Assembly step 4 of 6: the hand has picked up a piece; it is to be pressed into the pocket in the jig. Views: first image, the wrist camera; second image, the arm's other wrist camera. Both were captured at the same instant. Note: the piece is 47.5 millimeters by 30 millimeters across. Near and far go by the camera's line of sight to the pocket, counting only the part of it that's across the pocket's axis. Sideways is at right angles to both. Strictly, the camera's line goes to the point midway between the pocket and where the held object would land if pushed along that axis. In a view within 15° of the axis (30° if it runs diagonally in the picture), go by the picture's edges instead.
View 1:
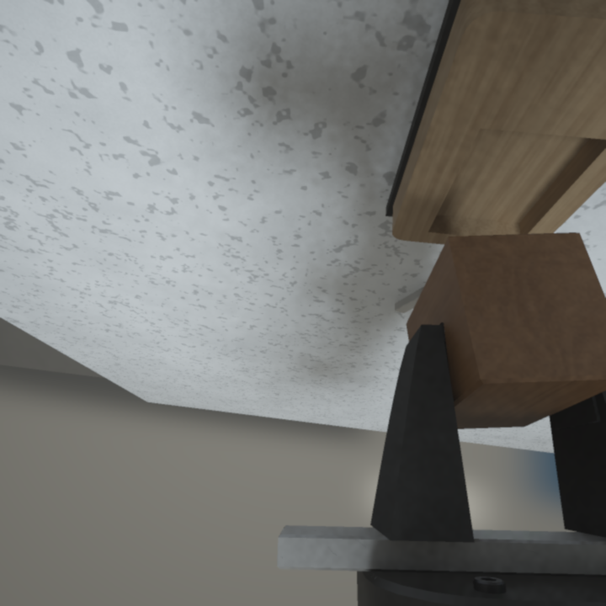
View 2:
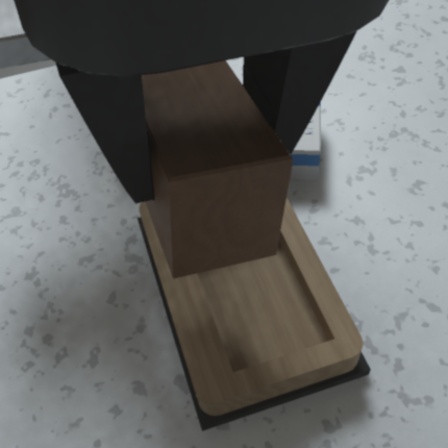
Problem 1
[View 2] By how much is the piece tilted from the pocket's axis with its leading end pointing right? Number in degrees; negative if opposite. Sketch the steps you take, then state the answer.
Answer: Leading end at x=199, y=211
30 mm back along its center line: x=201, y=126
If it were straight, that would be at x=187, y=136
The difference has a component of 14.3 px right
At about 3.87 px/mm, that's 14.3 / 3.87 = 3.7 mm
Its back end leans asin(3.7 / 30) = 7° that way, so its leading end points left
Answer: -7
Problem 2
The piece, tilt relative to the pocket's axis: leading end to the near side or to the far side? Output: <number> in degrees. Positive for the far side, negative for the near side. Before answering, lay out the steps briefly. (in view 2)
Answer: Leading end at x=199, y=211
30 mm back along its center line: x=201, y=126
If it were straight, that would be at x=187, y=136
The difference has a component of 9.0 px to the far side
At about 2.64 px/mm, that's 9.0 / 2.64 = 3.4 mm
Its back end leans asin(3.4 / 30) = 7° that way, so its leading end points to the near side
Answer: -7
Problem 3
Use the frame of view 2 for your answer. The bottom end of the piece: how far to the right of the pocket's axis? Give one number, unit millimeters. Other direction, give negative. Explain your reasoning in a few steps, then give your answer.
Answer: Leading end at x=199, y=211, pocket at x=256, y=290
Gap along the axis ≈ 39.1 mm
Pushed straight in, it lands at x=211, y=281
Its miss has a component of 43.9 px left
Scale that way ≈ 2.78 px/mm
Offset = 43.9 / 2.78 = 15.8 mm
Answer: -15.8
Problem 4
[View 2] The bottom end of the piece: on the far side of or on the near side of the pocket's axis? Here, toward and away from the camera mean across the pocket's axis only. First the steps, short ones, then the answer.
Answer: View 2: leading end at x=199, y=211, pocket at x=256, y=290
View 1: leading end at x=476, y=284, pocket at x=504, y=194
Let g be the gap along the axis, d the offset away from view 2's camera, and s the offset to the right in view 2
s ≈ -15.8 mm
In view 2 it looks 24.4 mm out along the axis: 0.52 g + 0.85 d + 0.07 s = 24.4
In view 1 it looks 23.0 mm out along the axis: 0.81 g - 0.46 d + 0.37 s = 23.0
Solving: g = 39.1 mm, d = 6.1 mm
Answer: far side
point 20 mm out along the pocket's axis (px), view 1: x=508, y=246
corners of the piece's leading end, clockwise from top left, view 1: x=449, y=236, x=574, y=232, x=496, y=318, x=408, y=321
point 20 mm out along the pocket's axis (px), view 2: x=255, y=258
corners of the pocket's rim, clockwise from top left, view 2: x=188, y=248, x=276, y=222, x=335, y=338, x=233, y=372
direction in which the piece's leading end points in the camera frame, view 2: [-0.02, 0.65, 0.76]
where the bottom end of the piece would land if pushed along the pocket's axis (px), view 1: x=472, y=171
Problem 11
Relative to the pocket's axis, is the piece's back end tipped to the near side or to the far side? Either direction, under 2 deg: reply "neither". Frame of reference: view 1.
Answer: neither
